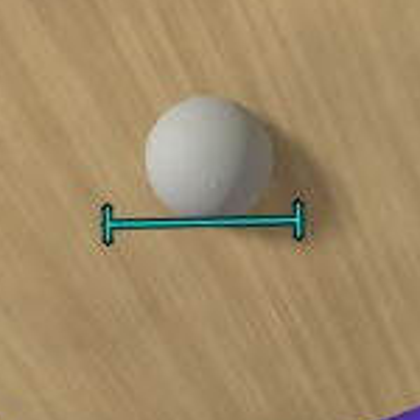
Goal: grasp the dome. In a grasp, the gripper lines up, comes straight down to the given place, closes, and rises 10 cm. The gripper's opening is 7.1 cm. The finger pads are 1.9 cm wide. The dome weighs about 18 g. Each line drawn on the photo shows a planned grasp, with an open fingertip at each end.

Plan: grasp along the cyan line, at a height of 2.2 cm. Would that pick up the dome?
No
